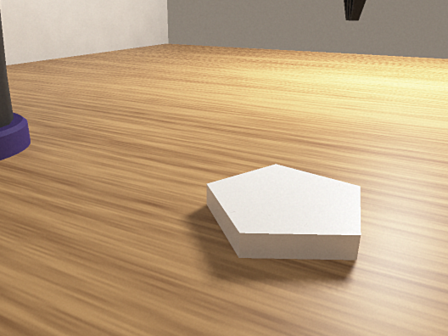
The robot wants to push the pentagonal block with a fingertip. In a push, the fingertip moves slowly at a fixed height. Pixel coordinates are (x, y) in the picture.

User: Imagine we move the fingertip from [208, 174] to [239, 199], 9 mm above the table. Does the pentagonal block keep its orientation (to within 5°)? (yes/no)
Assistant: no
